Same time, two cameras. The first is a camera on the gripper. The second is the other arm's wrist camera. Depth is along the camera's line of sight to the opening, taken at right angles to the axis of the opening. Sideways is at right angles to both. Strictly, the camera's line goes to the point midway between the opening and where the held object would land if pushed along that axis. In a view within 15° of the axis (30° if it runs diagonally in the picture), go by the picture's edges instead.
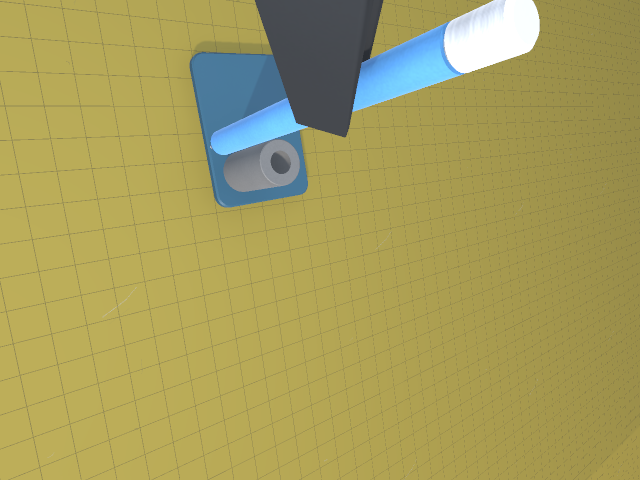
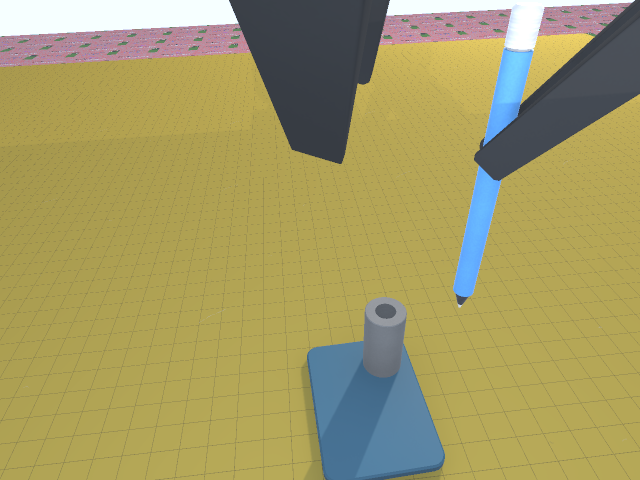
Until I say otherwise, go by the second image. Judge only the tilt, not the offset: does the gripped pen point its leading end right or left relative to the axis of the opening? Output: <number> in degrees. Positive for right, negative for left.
0

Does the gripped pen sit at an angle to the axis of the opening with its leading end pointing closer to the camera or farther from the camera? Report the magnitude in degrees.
0 degrees

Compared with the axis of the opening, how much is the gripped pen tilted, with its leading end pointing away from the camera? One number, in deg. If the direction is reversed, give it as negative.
0
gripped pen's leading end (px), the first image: [211, 147]
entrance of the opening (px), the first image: [280, 162]
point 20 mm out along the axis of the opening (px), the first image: [304, 156]
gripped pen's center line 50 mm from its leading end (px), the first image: [270, 123]
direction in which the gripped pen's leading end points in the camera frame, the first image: [-0.57, -0.02, 0.82]
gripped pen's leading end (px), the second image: [459, 307]
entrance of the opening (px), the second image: [385, 311]
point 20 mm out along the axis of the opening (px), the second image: [388, 282]
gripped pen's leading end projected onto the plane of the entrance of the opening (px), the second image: [457, 315]
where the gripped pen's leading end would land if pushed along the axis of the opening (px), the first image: [206, 149]
